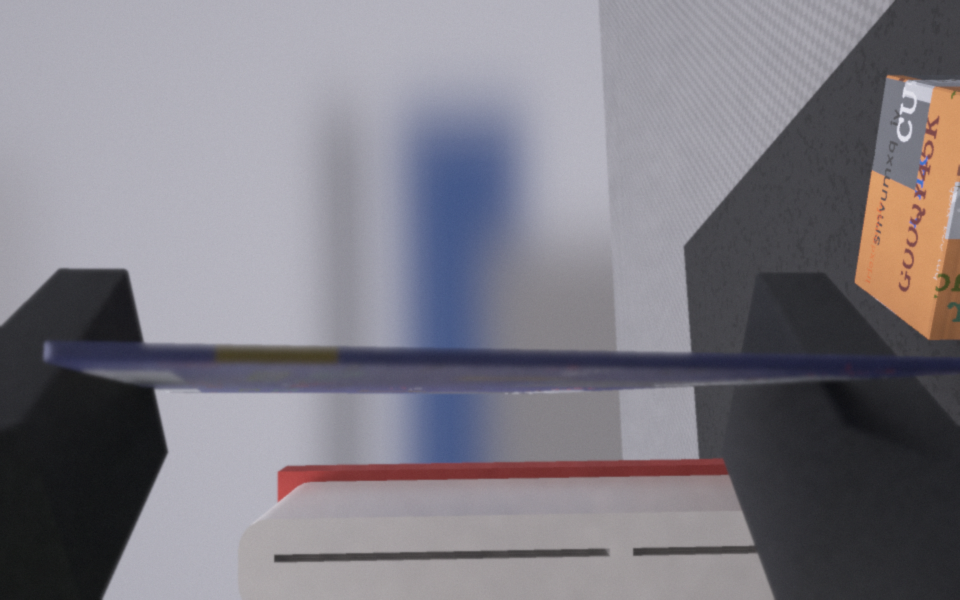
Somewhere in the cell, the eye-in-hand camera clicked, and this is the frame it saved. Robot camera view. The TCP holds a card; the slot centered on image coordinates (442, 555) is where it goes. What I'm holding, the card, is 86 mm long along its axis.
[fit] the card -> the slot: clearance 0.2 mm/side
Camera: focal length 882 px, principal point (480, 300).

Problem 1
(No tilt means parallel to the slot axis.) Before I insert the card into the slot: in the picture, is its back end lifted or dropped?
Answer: Lifted

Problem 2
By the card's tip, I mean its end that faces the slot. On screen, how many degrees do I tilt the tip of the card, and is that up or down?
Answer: 3°, up

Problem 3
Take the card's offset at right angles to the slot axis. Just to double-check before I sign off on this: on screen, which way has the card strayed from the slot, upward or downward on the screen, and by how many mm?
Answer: Upward, 27.2 mm

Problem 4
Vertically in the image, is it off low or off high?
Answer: High

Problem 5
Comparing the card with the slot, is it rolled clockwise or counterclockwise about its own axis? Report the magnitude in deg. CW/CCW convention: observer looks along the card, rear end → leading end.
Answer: clockwise, 1°

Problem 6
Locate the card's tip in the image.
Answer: (361, 390)

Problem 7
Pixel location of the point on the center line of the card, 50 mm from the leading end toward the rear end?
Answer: (440, 379)

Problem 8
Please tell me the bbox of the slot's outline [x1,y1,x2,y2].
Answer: [280, 548, 603, 562]

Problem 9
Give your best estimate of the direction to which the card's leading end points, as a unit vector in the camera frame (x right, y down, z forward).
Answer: [-0.27, 0.12, 0.95]

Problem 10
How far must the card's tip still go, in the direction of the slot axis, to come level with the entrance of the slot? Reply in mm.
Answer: Can't tell exactly when looking along the axis: about 8 to 24 mm. A look from the side would settle it.

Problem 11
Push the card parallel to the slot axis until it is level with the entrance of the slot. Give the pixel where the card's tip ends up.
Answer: (371, 386)
